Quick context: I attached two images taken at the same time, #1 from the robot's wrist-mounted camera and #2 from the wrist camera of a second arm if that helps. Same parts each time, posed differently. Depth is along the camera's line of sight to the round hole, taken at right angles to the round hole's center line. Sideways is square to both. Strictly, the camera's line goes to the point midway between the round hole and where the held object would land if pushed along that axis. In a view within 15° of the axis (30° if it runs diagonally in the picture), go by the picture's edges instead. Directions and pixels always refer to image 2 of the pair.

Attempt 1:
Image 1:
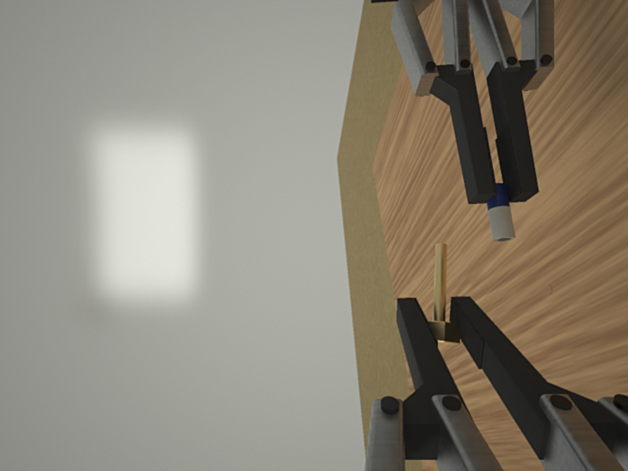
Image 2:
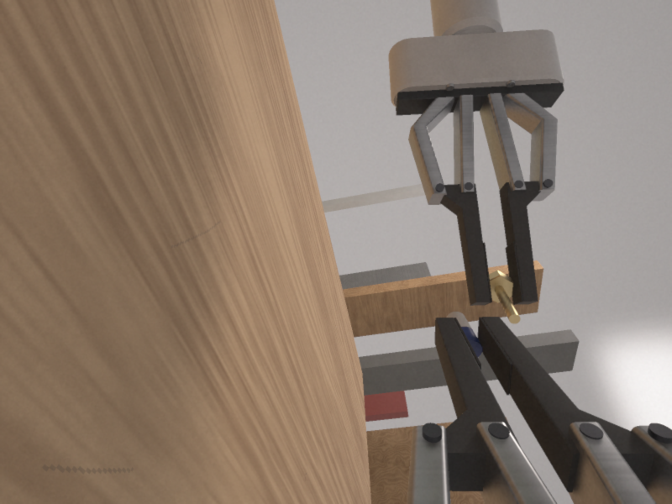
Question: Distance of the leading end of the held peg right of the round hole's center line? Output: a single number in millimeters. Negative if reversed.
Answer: 21.0
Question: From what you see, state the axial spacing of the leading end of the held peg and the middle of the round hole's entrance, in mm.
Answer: 1.2

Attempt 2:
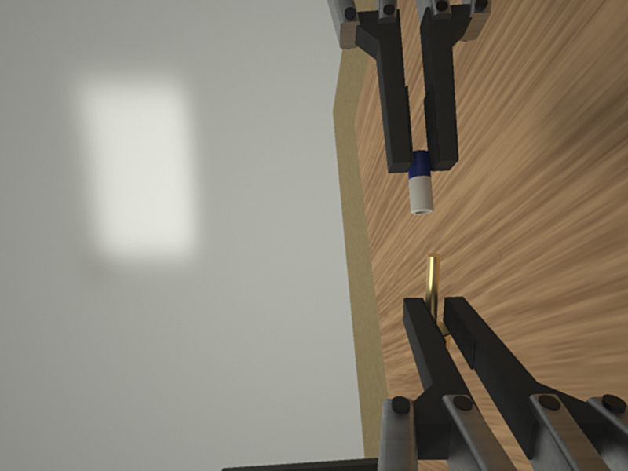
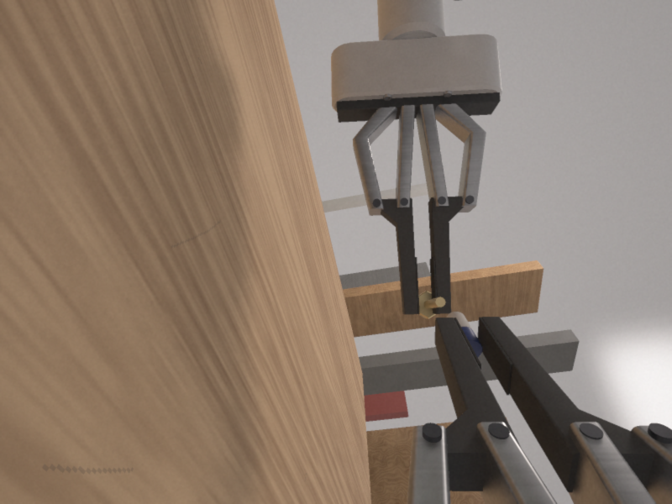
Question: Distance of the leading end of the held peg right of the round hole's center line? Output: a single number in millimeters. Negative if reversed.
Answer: -2.2
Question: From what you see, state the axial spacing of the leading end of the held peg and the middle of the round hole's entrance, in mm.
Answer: 16.9

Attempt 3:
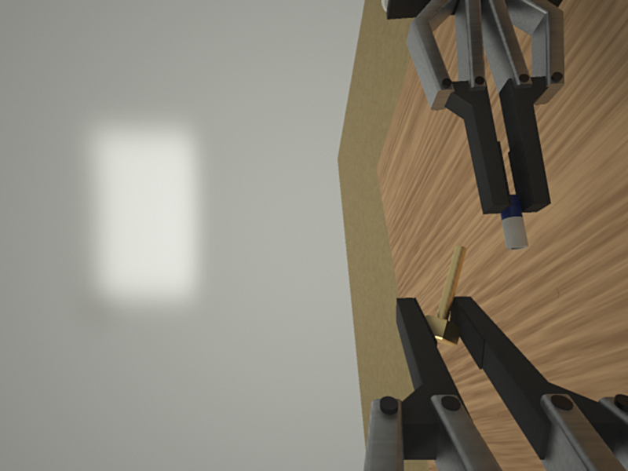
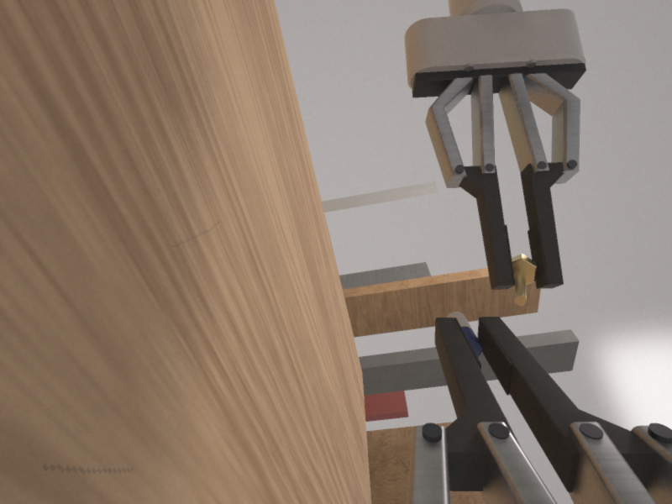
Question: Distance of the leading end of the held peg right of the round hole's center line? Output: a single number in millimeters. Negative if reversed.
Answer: 26.9
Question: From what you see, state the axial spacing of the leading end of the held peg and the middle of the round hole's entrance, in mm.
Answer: 1.0

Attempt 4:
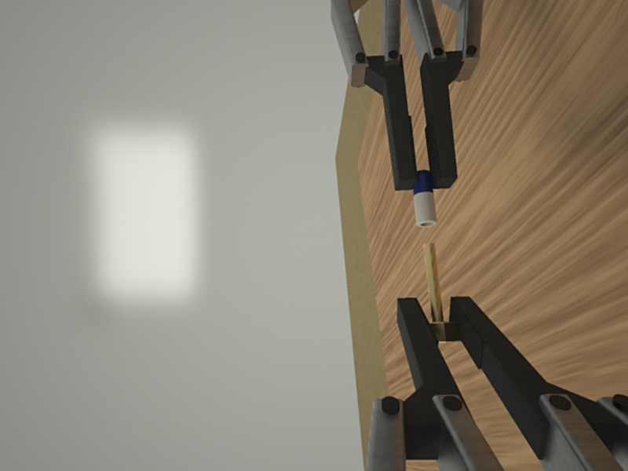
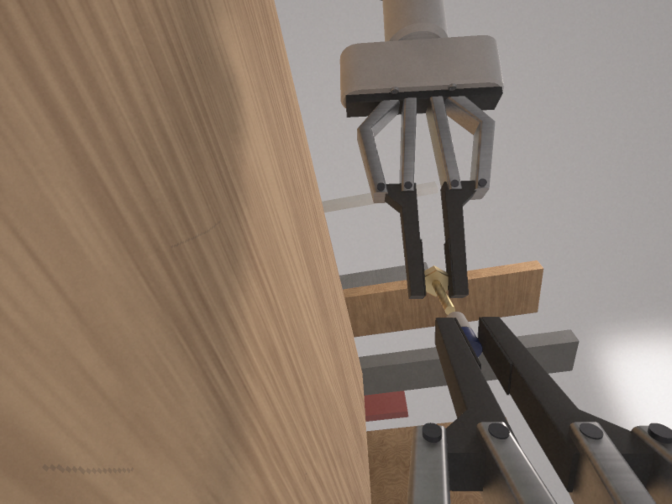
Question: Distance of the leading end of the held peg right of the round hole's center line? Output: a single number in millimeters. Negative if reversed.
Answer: 0.0
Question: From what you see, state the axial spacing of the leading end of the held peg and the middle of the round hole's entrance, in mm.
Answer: 9.0

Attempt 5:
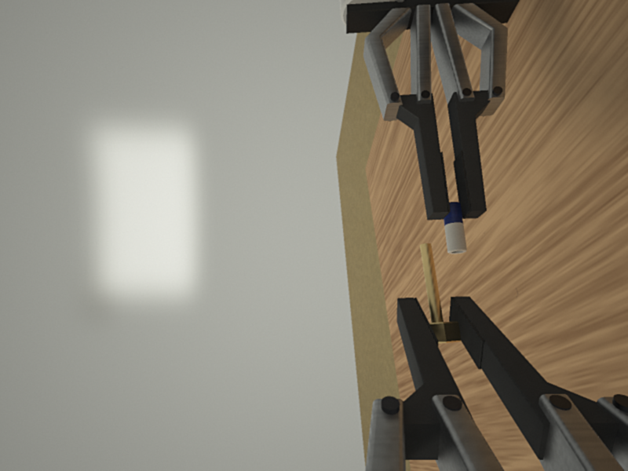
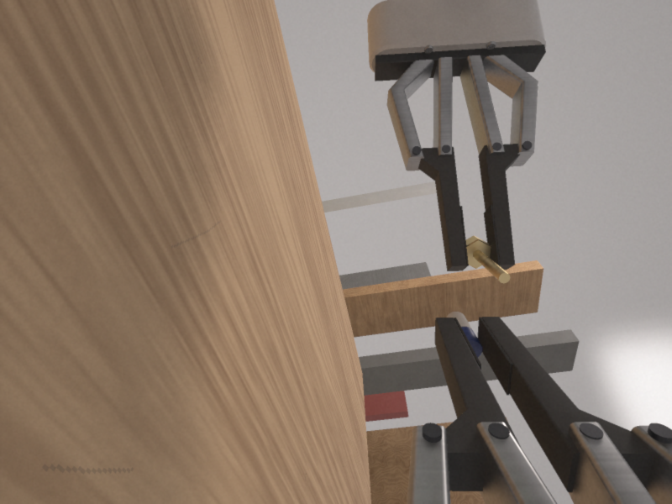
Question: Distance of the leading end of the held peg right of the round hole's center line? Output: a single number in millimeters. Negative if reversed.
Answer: 26.8
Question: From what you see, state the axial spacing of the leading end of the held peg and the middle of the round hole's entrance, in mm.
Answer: 0.5
